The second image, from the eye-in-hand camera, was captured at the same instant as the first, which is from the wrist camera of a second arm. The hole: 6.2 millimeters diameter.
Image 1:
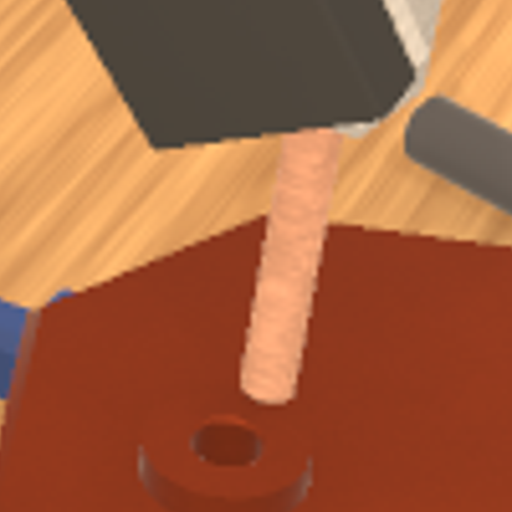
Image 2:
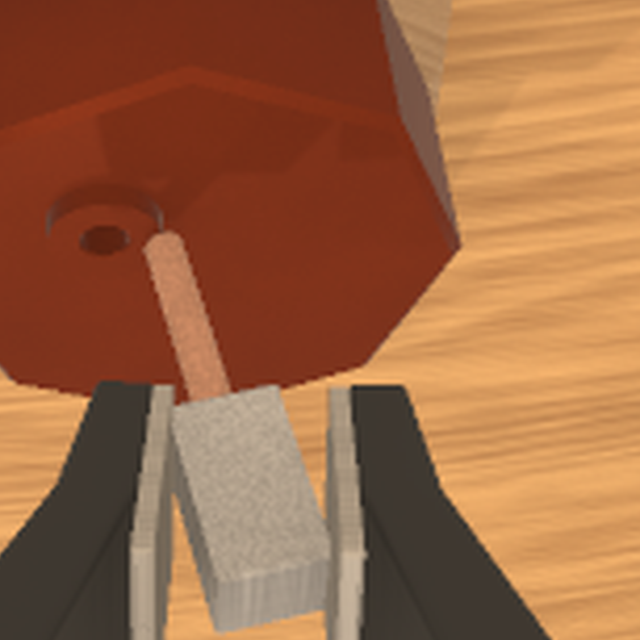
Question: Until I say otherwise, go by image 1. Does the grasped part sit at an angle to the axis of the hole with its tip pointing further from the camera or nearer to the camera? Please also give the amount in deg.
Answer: 10° nearer

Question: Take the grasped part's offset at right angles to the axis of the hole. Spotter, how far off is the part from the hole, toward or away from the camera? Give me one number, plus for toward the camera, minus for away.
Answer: -7 mm

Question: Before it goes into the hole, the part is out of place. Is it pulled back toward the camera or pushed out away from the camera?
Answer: Pushed out

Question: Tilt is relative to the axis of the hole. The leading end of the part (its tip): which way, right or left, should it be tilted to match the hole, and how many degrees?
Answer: Right, 4°
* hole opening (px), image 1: (227, 441)
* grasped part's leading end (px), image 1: (266, 392)
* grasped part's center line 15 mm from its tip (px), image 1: (293, 244)
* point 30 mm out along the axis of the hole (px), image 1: (254, 159)
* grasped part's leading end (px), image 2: (162, 242)
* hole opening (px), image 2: (105, 242)
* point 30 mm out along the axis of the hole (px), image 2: (111, 436)
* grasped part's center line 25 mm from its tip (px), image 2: (211, 396)
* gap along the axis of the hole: 1 mm
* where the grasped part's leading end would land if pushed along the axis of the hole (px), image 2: (162, 239)
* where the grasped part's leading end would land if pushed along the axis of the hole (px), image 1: (265, 397)

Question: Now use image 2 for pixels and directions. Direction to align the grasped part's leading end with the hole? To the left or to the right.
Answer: left

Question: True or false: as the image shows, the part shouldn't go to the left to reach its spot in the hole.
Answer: False
